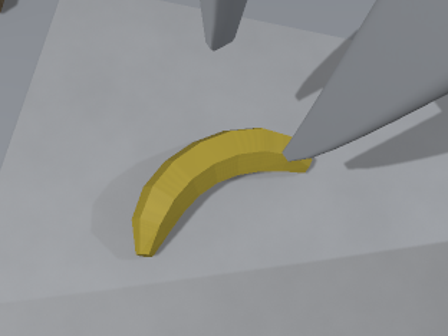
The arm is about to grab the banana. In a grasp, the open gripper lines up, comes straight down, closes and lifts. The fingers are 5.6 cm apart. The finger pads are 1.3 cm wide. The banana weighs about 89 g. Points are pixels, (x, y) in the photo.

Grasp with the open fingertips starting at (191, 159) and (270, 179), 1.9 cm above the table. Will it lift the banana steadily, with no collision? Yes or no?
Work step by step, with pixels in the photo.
Way in: a finger hits the banana at (195, 146).
Answer: No
